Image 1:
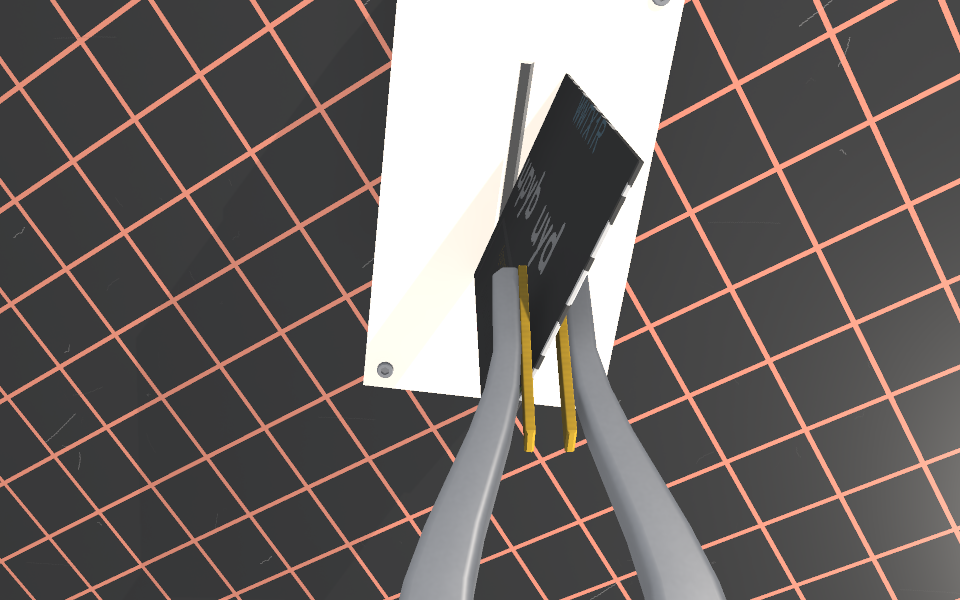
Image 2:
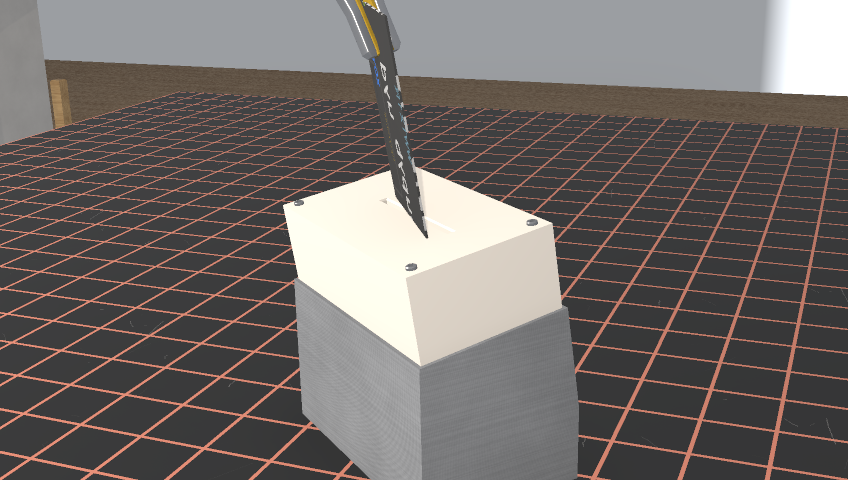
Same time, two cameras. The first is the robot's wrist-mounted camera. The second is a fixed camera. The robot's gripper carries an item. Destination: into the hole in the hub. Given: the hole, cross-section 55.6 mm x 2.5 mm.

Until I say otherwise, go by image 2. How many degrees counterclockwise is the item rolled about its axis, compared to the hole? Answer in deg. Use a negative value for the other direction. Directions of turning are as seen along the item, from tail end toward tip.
-16
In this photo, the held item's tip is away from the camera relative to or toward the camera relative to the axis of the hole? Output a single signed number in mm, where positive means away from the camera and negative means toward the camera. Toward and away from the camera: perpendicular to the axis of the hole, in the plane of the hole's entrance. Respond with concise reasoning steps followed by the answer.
Image 2: tip at (411, 216), hole at (415, 214)
Image 1: tip at (519, 178), hole at (508, 180)
Let g be the gap along the axis, d the offset away from image 2's camera, and s the offset to the right in image 2
s ≈ -1.8 mm
In image 2 it looks -0.5 mm out along the axis: 0.94 g + 0.35 d = -0.5
In image 1 it looks 2.6 mm across the axis (right is positive): -0.68 d - 0.74 s = 2.6
Solving: g = 0.2 mm, d = -1.9 mm
=> -1.9
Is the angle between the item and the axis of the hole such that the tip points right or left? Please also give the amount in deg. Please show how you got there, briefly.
Tip at (411, 216)
50 mm back along its center line: (388, 97)
If it were straight, that would be at (391, 97)
The difference has a component of 3.0 px left
At about 2.59 px/mm, that's 3.0 / 2.59 = 1.2 mm
Its tail end leans asin(1.2 / 50) = 1° that way, so its tip points right
=> Right, 1°
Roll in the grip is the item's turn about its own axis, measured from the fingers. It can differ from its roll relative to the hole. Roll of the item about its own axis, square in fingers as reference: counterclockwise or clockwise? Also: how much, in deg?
Clockwise, 23°
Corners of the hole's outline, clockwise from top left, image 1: (520, 63), (531, 64), (498, 286), (488, 285)
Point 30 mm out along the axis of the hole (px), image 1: (514, 215)
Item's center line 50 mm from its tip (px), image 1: (537, 245)
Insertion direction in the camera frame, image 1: [-0.01, -0.38, 0.93]
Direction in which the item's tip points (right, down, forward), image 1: [-0.03, -0.39, 0.92]
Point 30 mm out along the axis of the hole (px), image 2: (403, 144)
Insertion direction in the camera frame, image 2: [0.15, 0.92, 0.37]
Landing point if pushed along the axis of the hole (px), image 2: (411, 217)
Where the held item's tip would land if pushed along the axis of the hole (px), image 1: (519, 178)
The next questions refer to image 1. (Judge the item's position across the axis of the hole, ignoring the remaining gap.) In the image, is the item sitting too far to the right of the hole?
Yes
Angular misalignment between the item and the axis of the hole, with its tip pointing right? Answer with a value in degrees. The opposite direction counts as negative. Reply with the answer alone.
-1
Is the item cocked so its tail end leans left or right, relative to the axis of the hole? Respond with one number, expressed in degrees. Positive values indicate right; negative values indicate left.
1
